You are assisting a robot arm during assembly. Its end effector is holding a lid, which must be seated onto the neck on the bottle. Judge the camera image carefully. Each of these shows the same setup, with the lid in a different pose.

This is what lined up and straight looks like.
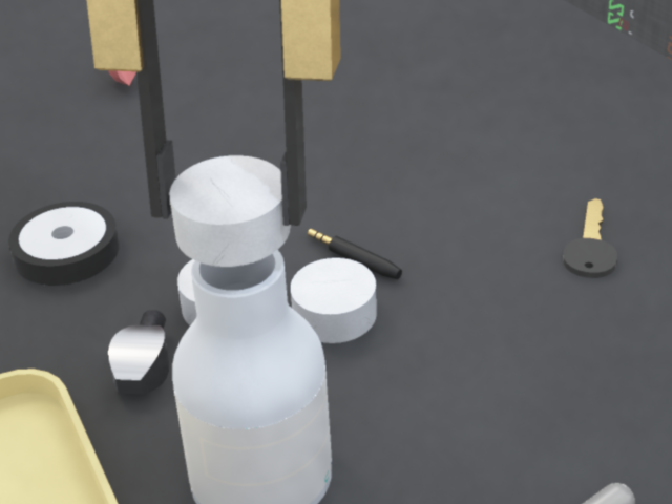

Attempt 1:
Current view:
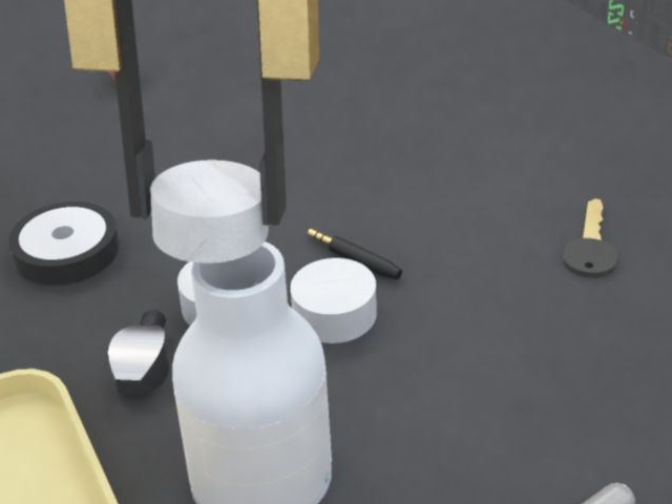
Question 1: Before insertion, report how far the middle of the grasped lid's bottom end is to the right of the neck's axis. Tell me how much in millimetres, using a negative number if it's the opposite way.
-6.8

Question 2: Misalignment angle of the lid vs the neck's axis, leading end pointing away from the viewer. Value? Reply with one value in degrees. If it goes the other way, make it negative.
-6
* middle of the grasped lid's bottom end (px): [210, 232]

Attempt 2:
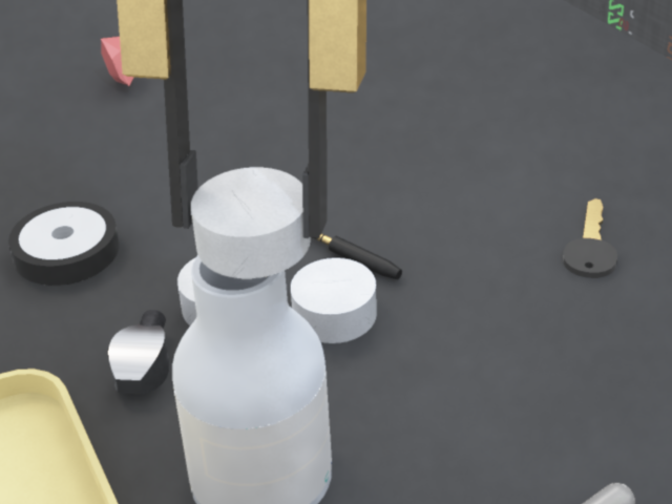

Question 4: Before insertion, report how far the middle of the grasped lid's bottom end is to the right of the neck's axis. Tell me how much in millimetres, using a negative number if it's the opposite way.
5.8

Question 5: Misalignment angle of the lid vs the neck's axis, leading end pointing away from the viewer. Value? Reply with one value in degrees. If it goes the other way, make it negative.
0
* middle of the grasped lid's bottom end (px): [253, 242]

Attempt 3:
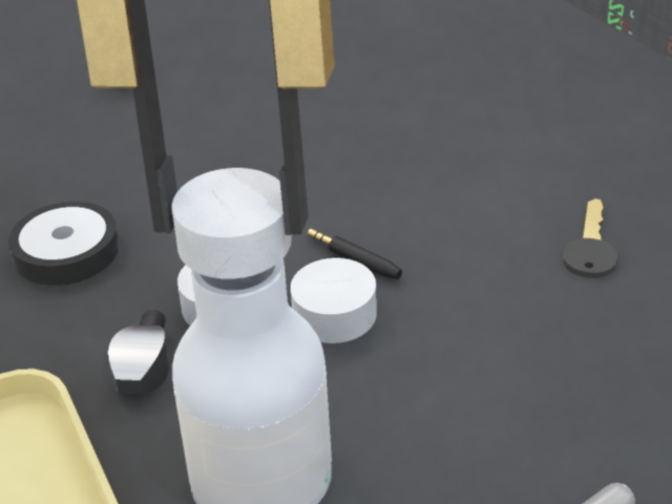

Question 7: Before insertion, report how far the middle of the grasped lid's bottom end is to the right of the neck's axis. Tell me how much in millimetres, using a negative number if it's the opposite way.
0.0

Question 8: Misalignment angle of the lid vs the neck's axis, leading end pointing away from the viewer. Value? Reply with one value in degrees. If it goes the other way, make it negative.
0
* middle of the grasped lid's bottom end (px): [234, 242]

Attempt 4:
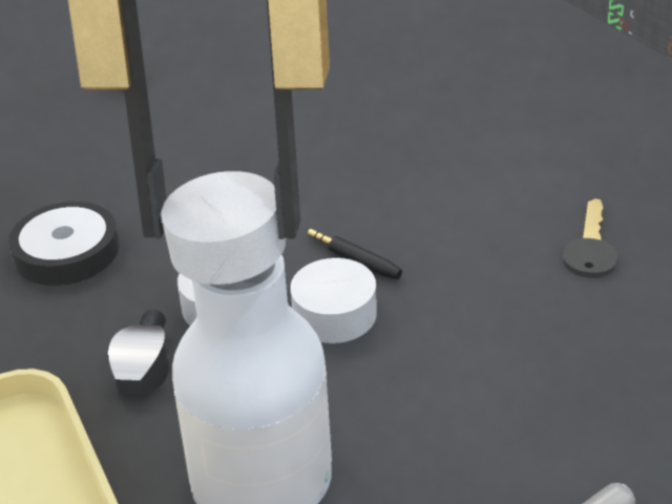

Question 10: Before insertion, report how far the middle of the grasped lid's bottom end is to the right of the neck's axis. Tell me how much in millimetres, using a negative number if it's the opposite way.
-2.0

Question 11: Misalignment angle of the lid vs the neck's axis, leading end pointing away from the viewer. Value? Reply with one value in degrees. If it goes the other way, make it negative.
-1
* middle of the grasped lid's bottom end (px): [228, 247]

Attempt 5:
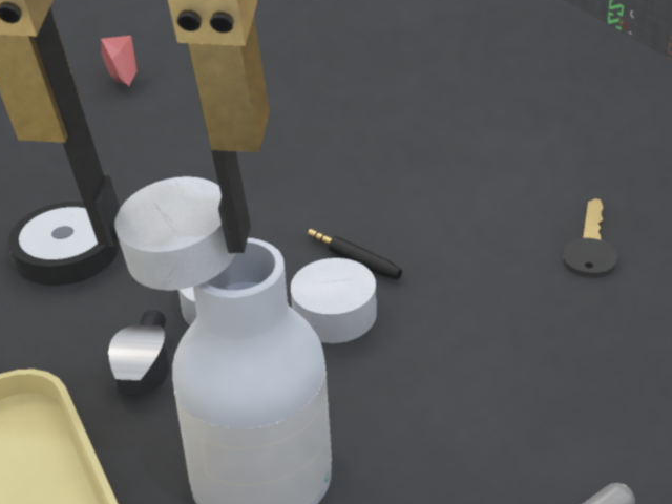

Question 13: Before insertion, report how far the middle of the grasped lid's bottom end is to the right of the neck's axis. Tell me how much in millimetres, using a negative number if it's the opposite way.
-15.9

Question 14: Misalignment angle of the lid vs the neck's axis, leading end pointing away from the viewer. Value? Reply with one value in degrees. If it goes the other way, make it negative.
2
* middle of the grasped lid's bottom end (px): [183, 251]
